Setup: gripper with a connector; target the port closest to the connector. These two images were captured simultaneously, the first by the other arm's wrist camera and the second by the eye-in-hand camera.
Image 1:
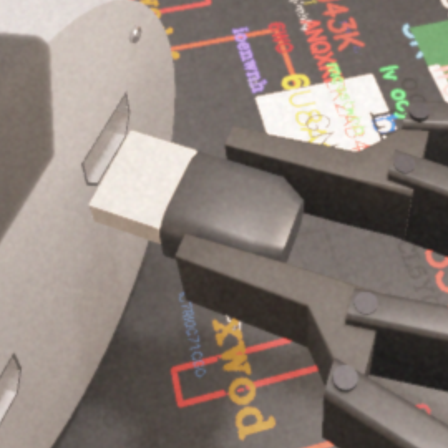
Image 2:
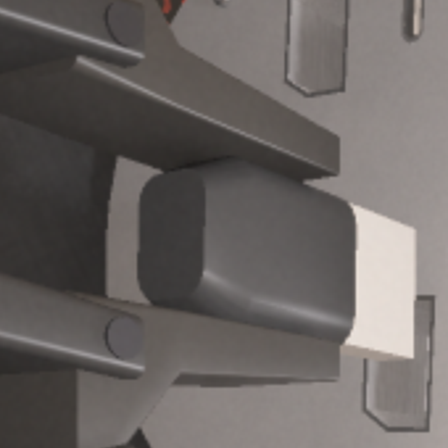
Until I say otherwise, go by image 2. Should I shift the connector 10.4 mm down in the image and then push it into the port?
No. Roll the connector 2° clockwise, as seen from its rear end. Then make that move, and push it straight in.
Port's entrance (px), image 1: [108, 143]
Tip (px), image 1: [113, 180]
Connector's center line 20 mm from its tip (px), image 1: [192, 206]
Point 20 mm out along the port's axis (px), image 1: [183, 167]
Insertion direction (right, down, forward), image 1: [-0.94, -0.26, 0.21]
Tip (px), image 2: [384, 297]
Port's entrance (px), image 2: [397, 364]
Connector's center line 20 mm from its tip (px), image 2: [300, 272]
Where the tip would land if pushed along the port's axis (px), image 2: [410, 304]
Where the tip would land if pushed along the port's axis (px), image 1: [87, 171]
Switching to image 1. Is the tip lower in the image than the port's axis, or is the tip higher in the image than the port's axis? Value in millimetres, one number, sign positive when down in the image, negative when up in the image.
+7.8
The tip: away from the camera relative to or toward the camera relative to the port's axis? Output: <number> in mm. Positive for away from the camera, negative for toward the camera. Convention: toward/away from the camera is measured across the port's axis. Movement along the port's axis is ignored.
-6.9
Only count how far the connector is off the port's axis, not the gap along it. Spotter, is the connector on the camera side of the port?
Yes
